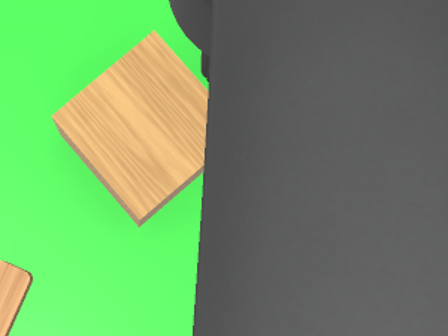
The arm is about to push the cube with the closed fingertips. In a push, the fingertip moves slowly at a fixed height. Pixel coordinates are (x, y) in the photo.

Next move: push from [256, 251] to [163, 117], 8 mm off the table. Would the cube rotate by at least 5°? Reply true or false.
true
